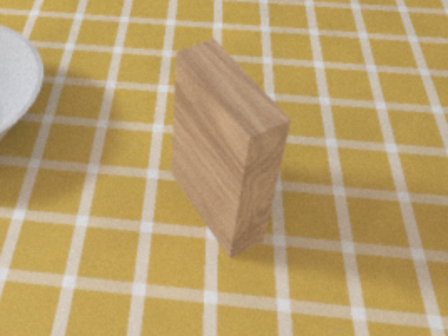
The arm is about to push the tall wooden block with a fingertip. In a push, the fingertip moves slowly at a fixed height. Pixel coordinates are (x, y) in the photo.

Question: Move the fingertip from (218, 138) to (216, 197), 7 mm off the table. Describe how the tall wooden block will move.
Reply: It slides, and turns counterclockwise by about 20° (seen from above).
